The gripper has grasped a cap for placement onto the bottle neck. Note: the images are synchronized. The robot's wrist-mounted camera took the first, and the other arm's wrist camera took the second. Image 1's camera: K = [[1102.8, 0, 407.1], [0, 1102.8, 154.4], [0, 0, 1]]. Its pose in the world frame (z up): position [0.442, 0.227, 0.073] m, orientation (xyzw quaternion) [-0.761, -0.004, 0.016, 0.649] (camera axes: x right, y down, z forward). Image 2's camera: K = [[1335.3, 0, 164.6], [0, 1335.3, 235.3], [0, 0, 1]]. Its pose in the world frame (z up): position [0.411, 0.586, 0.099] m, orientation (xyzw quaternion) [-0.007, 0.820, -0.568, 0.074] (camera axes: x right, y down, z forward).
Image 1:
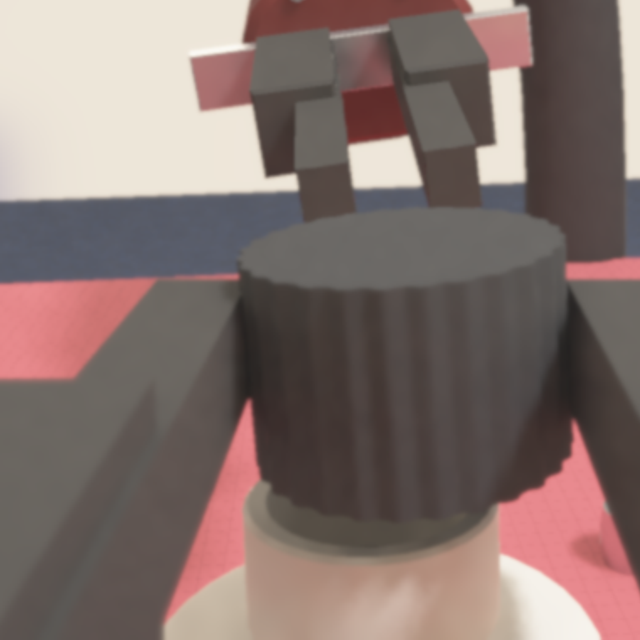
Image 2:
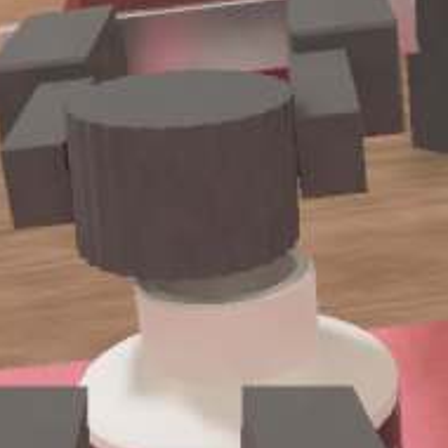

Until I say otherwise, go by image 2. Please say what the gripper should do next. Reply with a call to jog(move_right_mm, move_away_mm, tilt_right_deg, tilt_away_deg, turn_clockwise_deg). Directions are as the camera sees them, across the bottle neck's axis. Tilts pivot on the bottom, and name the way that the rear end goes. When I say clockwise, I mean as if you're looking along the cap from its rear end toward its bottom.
jog(5.8, -0.3, -3, 0, 0)
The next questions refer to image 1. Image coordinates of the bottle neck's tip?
[370, 494]
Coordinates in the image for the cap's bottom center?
[414, 444]
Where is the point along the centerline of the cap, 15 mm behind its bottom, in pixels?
[406, 332]
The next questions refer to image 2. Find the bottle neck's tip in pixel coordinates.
[223, 269]
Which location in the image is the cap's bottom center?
[187, 238]
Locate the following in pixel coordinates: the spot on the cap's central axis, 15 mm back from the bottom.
[182, 159]
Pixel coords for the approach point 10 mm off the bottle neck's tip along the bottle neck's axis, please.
[217, 218]
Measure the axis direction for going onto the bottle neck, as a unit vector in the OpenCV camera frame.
[0.11, 0.93, 0.34]
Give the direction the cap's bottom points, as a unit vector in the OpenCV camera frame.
[0.07, 0.94, 0.34]
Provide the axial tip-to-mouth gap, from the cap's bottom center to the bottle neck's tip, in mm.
7 mm
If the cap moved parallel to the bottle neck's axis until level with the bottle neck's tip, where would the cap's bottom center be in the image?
[191, 272]
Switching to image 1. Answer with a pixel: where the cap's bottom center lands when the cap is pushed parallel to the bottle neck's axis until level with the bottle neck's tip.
[415, 492]
